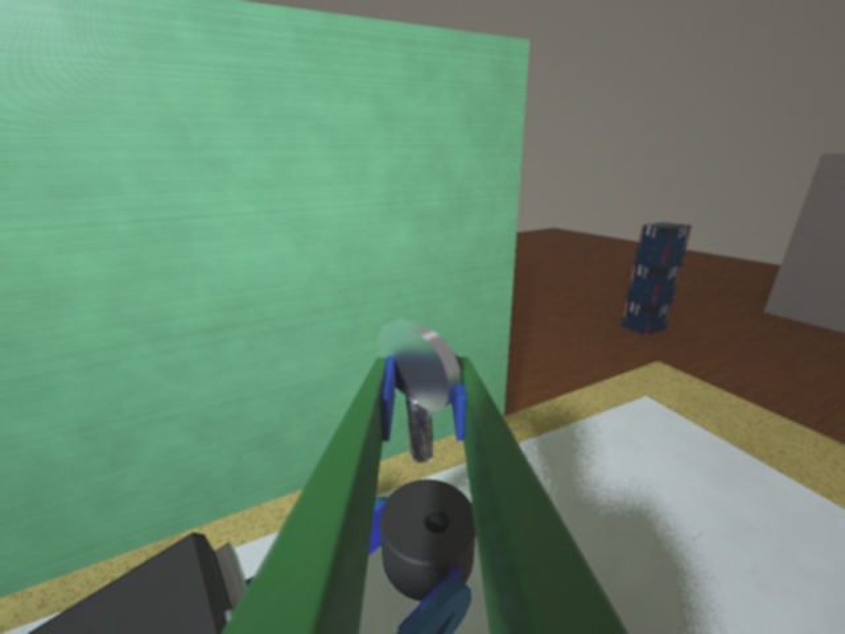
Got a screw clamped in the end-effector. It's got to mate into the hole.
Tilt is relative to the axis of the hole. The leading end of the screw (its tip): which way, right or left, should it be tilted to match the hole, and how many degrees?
Left, 3°
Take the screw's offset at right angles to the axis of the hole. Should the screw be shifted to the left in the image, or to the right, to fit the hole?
It should be shifted to the right.
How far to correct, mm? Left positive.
-5.3 mm
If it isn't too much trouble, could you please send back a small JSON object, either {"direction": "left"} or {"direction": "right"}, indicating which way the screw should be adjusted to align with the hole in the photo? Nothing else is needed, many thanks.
{"direction": "right"}
